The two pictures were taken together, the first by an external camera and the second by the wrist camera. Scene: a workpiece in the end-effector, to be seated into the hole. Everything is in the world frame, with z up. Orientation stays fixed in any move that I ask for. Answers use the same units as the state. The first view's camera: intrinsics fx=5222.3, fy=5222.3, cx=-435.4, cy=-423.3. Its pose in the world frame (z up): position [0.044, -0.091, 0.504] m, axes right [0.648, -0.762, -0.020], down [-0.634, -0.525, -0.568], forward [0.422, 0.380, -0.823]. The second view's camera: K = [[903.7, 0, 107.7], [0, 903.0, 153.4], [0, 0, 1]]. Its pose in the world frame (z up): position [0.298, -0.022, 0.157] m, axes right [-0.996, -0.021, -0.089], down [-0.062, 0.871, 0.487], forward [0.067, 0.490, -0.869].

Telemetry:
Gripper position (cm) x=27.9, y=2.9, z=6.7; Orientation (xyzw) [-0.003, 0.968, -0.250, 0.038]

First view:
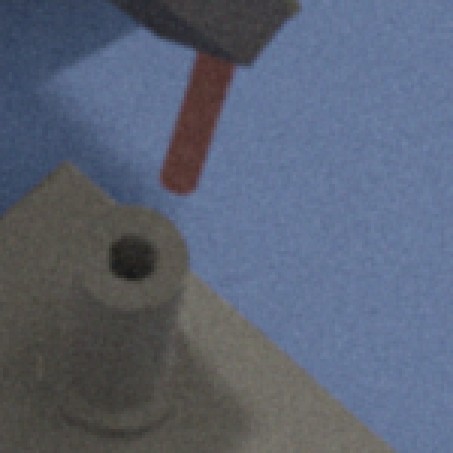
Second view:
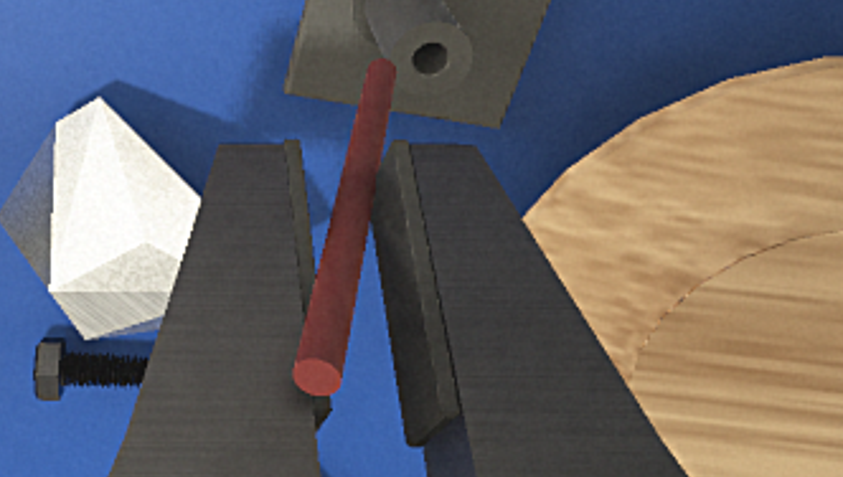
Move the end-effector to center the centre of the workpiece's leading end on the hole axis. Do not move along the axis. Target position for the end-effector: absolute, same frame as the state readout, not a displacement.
x=27.1, y=2.9, z=6.7
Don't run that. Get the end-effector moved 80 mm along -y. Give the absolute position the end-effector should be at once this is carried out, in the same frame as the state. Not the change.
x=27.9, y=-5.1, z=6.7
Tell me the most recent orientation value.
[-0.003, 0.968, -0.250, 0.038]
